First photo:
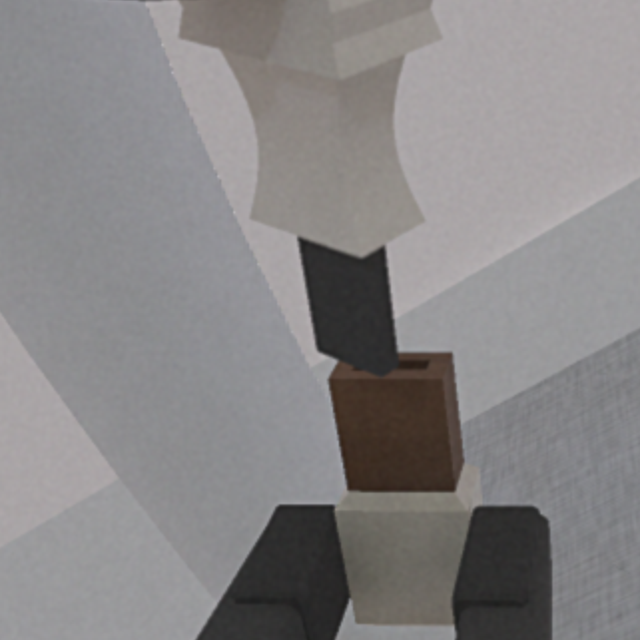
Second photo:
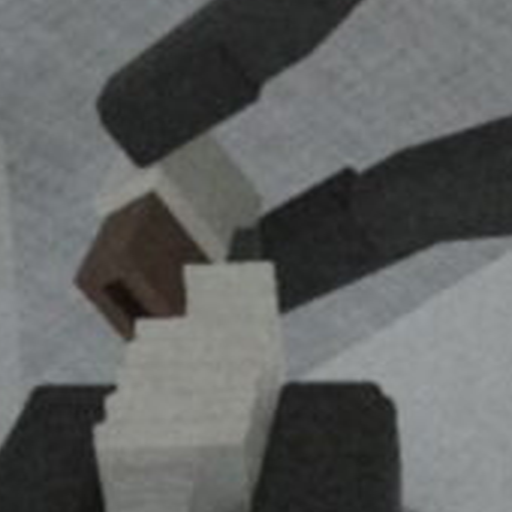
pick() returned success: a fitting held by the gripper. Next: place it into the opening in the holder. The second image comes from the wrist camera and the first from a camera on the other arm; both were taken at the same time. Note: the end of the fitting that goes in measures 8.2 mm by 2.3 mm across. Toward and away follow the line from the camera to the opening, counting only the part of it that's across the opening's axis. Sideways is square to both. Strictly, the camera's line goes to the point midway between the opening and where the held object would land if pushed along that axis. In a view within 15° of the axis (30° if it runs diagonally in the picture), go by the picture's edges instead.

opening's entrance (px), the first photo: [391, 365]
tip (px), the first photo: [357, 360]
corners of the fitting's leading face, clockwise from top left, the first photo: [318, 352], [334, 342], [397, 367], [381, 378]
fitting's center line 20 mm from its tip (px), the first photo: [327, 149]
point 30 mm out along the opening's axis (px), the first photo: [352, 88]
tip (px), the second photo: [251, 263]
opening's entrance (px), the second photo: [134, 311]
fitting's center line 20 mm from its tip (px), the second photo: [227, 355]
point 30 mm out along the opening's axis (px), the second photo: [62, 478]
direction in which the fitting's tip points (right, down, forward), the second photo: [-0.02, -0.45, 0.89]
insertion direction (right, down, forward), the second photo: [0.05, -0.54, 0.84]
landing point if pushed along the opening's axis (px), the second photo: [267, 215]
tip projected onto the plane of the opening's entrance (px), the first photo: [372, 452]
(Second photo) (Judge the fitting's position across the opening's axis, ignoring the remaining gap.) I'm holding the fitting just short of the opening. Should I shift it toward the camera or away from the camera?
I should shift it away from the camera.
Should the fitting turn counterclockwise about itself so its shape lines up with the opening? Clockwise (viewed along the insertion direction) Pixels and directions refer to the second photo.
yes
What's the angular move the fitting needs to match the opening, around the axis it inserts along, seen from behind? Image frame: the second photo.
30 degrees counterclockwise
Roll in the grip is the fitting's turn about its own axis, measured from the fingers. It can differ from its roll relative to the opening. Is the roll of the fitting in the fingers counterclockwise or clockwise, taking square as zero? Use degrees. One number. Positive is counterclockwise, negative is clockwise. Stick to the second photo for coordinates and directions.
0
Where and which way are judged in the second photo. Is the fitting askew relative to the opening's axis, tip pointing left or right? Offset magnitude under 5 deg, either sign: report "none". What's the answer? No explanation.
none
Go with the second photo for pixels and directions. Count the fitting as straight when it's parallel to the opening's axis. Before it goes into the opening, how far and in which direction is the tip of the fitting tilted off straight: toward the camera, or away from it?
7° away from the camera
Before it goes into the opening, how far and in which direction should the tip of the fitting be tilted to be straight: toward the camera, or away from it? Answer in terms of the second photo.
7° toward the camera
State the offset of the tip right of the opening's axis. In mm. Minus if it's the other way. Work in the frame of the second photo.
9.5
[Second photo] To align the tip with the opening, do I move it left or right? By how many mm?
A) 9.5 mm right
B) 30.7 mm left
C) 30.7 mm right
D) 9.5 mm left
D
